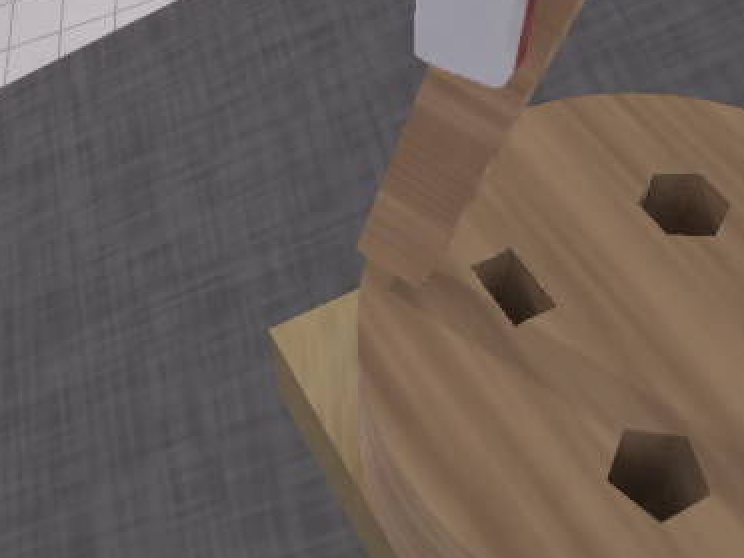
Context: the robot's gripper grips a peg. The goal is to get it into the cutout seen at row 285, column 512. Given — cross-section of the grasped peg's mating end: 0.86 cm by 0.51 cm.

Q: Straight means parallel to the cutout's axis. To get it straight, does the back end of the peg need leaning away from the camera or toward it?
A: Away from the camera
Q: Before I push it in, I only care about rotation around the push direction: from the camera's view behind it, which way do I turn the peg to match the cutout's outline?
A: Clockwise
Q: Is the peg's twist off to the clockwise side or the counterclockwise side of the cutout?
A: counterclockwise
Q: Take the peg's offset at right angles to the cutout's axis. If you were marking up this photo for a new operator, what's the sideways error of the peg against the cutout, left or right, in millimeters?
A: Left, 13.3 mm
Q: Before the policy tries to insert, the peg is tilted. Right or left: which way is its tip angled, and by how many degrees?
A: Left, 13 degrees
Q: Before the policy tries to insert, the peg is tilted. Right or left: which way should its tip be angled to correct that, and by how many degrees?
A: Right, 13 degrees
